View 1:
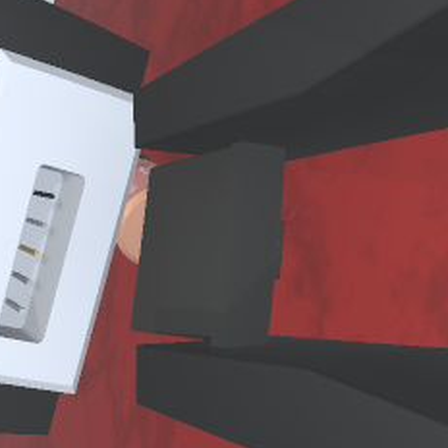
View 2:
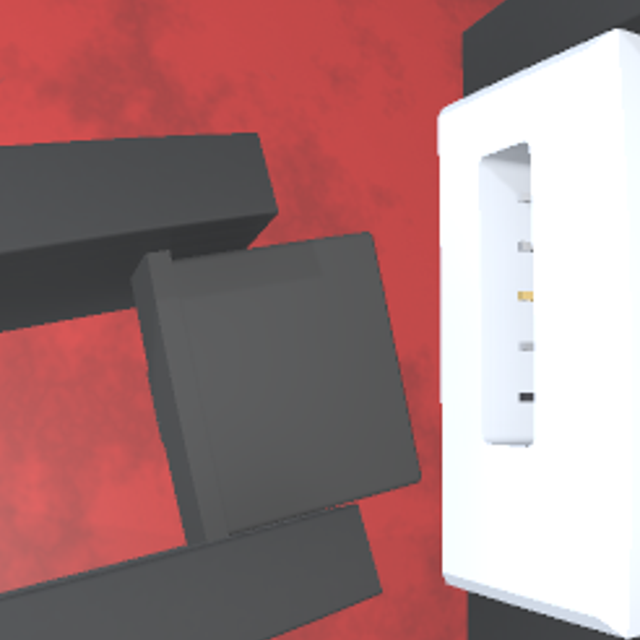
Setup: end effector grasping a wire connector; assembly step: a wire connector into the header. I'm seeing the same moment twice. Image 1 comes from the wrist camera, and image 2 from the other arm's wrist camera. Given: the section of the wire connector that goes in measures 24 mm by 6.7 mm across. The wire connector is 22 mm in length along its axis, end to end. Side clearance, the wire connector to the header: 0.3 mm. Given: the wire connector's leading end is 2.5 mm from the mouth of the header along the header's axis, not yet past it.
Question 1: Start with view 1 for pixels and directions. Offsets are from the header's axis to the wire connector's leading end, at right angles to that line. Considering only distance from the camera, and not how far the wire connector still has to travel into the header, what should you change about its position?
Move it closer to the camera
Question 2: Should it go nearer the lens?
Yes
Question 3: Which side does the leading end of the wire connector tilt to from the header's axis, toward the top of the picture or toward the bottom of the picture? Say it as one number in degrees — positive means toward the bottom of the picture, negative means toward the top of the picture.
11
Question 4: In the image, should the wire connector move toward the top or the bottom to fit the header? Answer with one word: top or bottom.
bottom
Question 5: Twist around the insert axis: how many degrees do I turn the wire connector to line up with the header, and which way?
3°, clockwise
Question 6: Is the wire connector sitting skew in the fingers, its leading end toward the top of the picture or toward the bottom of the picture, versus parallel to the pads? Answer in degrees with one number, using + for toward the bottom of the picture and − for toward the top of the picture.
0
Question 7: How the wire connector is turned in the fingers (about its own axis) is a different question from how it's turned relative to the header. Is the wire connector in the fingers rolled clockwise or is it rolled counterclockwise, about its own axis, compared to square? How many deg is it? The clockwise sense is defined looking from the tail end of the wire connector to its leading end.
clockwise, 9°
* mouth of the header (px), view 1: (40, 255)
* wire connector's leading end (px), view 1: (158, 251)
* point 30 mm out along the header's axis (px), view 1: (143, 301)
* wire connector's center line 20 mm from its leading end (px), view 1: (247, 244)
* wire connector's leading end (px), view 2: (382, 359)
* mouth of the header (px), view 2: (506, 294)
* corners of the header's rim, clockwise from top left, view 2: (478, 158), (529, 139), (534, 447), (481, 443)
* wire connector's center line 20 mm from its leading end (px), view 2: (183, 401)
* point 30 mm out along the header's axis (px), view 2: (142, 275)
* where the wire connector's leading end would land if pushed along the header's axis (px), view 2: (404, 359)
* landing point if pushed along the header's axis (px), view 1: (150, 248)
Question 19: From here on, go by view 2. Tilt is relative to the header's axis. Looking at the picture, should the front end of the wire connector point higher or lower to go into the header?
lower
